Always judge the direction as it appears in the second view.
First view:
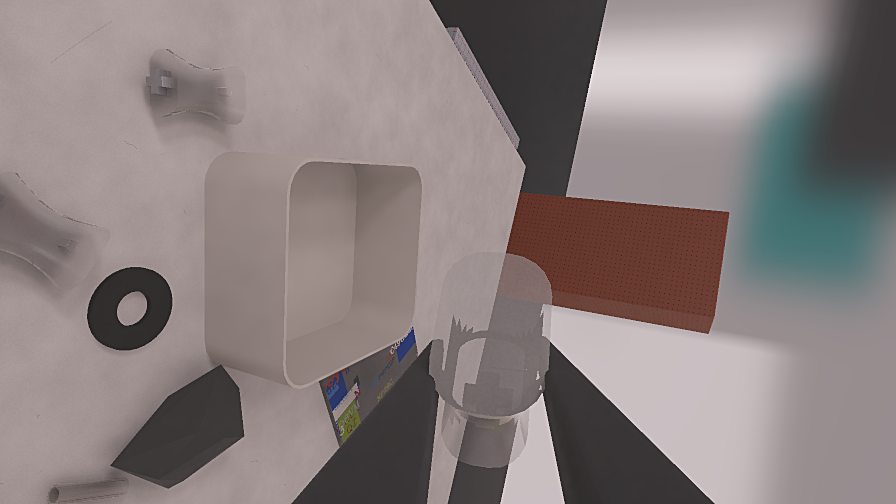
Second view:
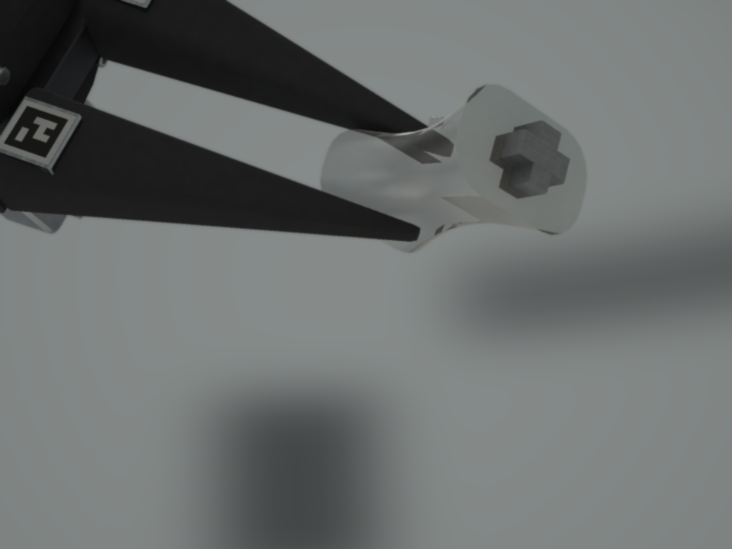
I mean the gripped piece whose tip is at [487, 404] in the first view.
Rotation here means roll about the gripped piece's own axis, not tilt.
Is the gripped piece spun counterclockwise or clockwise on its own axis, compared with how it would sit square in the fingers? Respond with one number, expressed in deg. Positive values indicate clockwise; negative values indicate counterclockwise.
-9

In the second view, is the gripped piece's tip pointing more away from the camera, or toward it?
Toward
